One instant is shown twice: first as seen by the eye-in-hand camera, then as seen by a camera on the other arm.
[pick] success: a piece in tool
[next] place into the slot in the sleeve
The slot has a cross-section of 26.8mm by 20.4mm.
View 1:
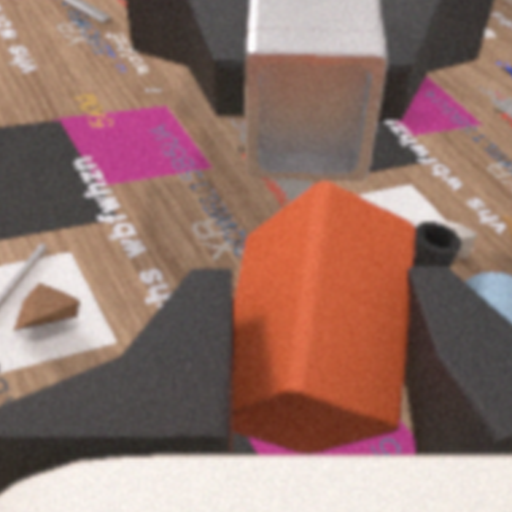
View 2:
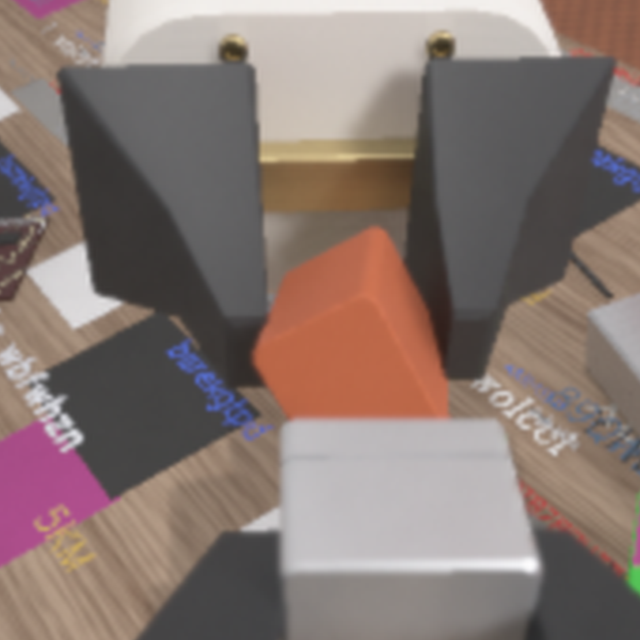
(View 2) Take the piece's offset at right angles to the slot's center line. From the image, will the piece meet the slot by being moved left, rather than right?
No

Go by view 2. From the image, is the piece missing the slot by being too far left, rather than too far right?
Yes

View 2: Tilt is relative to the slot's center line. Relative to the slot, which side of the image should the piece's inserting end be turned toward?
Right

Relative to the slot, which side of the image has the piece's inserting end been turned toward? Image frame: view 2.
Left

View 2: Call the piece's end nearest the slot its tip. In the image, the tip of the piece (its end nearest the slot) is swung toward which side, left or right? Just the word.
left

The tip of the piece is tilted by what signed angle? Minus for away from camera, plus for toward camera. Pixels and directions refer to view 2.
+12°
